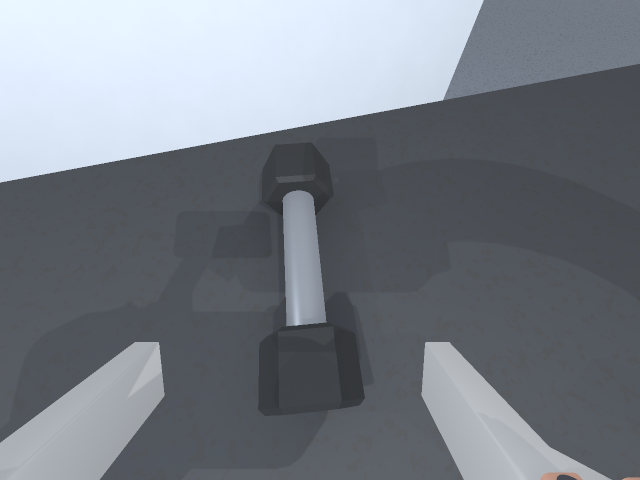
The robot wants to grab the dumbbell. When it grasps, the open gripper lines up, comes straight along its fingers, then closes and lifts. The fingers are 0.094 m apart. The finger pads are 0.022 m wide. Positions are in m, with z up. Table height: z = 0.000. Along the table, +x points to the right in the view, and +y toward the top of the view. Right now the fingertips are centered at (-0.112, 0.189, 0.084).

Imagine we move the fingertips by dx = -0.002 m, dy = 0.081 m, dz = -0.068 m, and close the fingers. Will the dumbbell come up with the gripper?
Yes.

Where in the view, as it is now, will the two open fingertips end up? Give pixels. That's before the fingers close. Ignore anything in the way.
(238, 255) and (368, 255)
